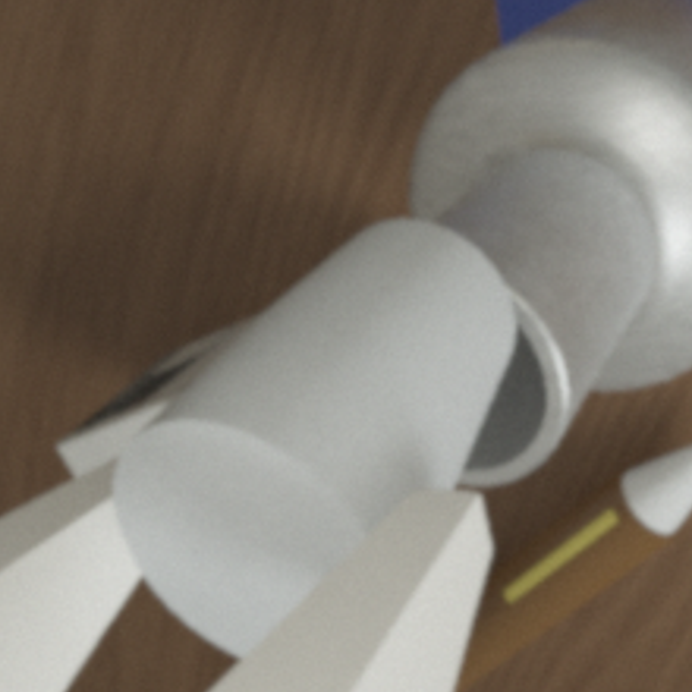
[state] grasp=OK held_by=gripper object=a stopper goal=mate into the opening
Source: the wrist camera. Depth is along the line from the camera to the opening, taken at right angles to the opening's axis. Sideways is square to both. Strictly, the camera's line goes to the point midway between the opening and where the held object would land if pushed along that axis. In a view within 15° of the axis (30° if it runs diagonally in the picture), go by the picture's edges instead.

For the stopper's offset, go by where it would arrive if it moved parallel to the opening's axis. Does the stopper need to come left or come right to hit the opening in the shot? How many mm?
Right, 7 mm
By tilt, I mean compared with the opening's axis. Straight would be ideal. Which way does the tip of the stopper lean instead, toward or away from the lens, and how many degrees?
Toward the lens, 2°
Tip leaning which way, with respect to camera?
Toward the camera.
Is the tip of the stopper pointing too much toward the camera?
Yes
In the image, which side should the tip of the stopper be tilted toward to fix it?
Right
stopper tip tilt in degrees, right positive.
-4
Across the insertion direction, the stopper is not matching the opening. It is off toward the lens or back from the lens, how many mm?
Toward the lens, 9 mm.
